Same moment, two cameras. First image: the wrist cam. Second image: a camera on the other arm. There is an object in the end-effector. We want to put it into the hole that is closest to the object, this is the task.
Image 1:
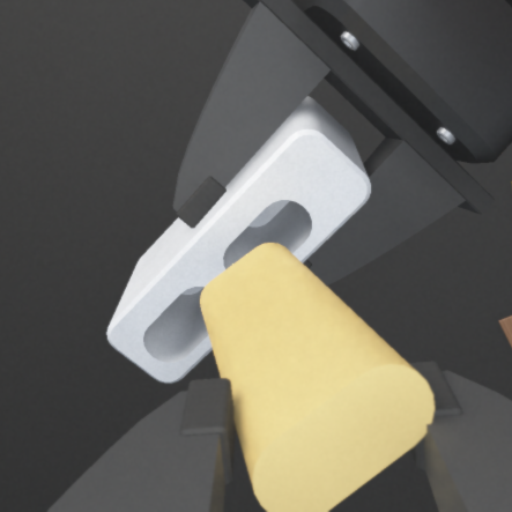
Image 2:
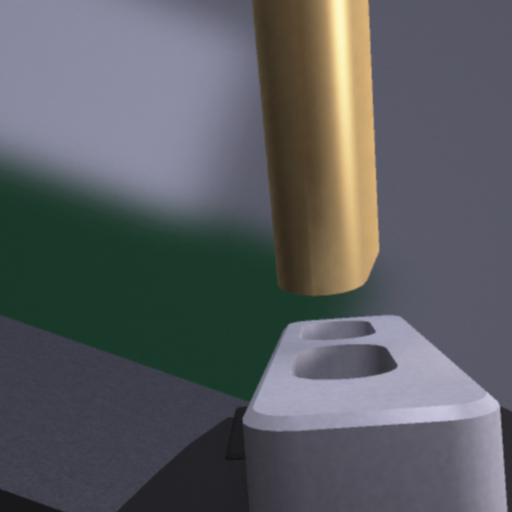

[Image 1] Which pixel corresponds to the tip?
x=247, y=284

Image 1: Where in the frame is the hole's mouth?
x=267, y=243

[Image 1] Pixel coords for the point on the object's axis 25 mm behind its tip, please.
x=265, y=313

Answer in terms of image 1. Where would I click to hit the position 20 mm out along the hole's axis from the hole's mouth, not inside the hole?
x=265, y=277

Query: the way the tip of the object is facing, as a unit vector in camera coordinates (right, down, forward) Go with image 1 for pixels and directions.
[-0.16, -0.17, 0.97]

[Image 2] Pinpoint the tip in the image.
x=331, y=264

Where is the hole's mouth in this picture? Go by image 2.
x=342, y=359

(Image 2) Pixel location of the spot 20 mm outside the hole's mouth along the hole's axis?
x=331, y=212

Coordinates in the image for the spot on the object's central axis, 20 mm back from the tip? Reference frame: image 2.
x=322, y=126

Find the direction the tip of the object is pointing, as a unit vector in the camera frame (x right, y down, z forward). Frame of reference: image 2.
[0.08, 0.95, 0.29]

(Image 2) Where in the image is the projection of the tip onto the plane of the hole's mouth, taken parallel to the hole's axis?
x=338, y=351

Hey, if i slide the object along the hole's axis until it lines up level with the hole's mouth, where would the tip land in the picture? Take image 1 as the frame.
x=249, y=262

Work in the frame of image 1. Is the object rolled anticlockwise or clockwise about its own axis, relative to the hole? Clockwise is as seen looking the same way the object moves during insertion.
Clockwise

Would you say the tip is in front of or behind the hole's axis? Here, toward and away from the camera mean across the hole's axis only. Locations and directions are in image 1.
Behind

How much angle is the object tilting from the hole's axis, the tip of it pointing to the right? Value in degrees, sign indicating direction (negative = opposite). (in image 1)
-10

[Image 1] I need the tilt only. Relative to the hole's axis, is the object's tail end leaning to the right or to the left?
Right

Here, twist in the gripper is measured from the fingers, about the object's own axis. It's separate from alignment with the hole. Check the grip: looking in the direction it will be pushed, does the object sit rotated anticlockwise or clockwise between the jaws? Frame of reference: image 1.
It sits rotated anticlockwise between the jaws.

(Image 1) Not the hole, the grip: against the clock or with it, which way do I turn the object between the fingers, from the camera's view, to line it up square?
with

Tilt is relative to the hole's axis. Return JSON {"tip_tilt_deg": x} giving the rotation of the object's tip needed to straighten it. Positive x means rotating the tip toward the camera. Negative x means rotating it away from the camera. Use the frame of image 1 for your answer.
{"tip_tilt_deg": 13}

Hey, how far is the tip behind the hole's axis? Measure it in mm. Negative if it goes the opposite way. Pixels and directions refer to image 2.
7.0
